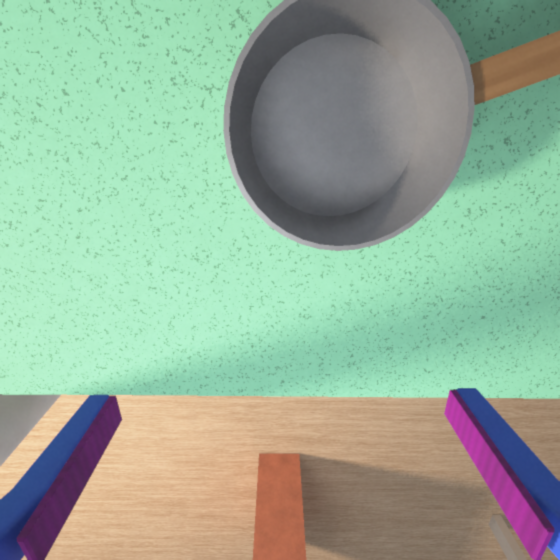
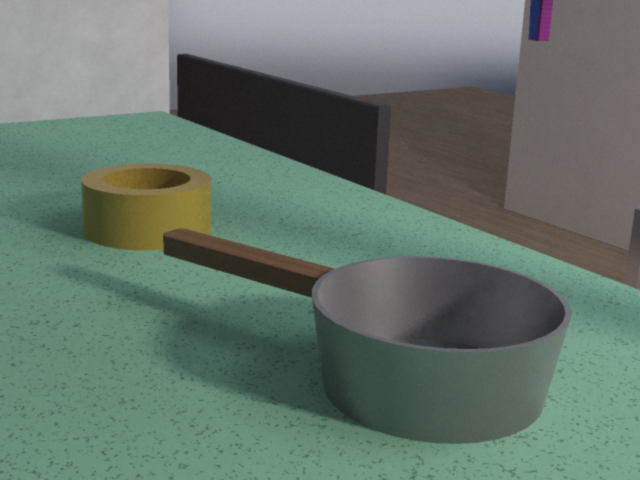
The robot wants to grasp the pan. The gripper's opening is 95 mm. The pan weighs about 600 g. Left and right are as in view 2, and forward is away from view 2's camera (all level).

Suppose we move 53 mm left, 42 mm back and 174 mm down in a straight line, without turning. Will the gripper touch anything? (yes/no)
no
